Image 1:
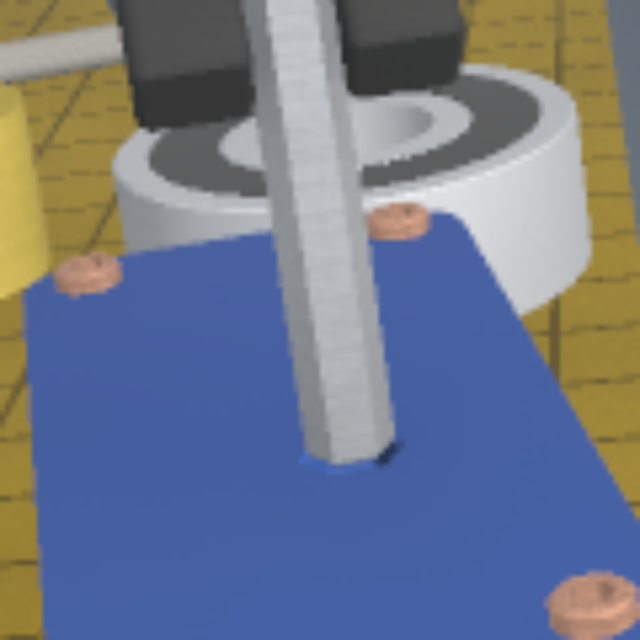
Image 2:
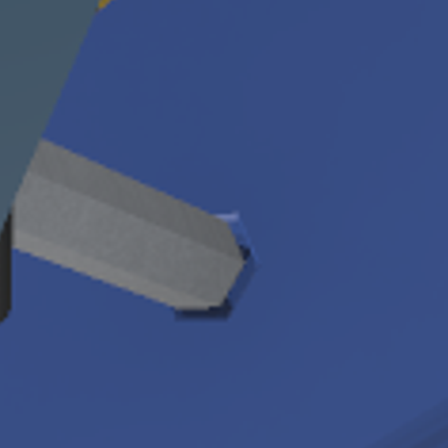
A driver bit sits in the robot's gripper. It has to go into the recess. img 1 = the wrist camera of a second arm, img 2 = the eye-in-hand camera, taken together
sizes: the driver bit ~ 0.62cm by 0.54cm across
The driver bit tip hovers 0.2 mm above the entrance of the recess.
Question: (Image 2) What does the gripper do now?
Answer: It's lined up and straight, so slide it straight in.

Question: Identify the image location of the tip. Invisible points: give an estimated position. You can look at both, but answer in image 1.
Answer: (351, 449)

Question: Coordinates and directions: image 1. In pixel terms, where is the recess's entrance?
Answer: (352, 451)

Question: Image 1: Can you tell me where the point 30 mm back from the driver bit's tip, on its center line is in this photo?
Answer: (291, 33)

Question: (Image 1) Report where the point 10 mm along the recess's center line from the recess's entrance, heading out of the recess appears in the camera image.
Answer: (332, 317)

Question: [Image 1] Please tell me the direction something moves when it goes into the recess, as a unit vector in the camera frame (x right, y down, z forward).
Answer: [0.09, 0.94, 0.34]

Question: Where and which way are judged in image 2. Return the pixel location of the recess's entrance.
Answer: (207, 267)

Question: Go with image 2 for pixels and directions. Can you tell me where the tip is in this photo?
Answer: (206, 266)

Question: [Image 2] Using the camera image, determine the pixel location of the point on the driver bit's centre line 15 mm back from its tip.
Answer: (57, 206)

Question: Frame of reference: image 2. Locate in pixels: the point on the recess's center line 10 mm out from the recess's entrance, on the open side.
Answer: (112, 228)

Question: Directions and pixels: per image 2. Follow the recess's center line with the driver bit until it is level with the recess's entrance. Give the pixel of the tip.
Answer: (207, 267)

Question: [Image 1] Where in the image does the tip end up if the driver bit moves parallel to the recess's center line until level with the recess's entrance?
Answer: (352, 451)
